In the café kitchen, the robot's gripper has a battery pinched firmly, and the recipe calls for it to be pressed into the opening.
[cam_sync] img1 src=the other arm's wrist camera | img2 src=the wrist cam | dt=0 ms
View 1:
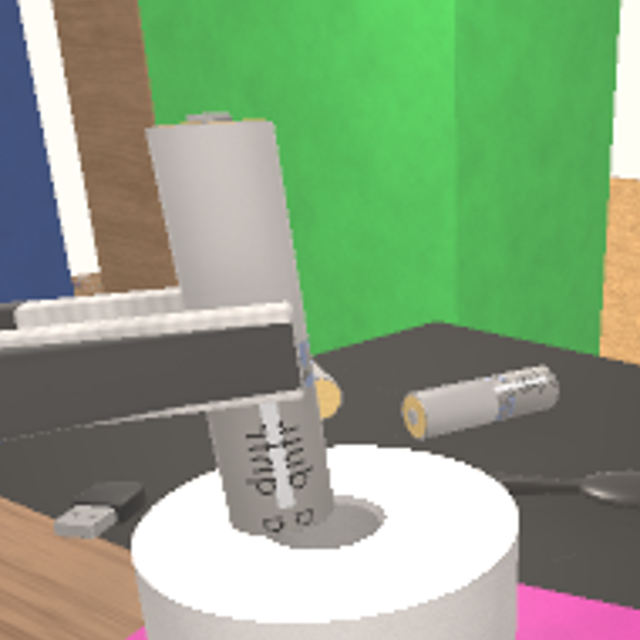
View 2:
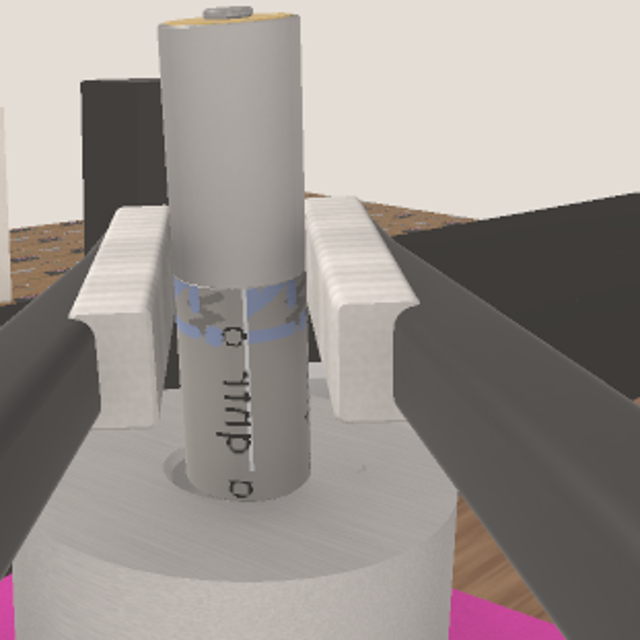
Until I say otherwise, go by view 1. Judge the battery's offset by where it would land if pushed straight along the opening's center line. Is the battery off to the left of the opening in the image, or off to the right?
It's off to the left.
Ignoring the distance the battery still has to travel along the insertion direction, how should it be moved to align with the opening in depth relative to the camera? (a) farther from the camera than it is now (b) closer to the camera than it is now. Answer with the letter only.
a
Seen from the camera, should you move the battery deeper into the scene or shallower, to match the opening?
Deeper
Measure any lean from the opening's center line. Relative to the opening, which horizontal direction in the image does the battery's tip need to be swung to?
Left
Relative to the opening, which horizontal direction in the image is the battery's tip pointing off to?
Right
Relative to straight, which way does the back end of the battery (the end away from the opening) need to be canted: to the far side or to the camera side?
Camera side
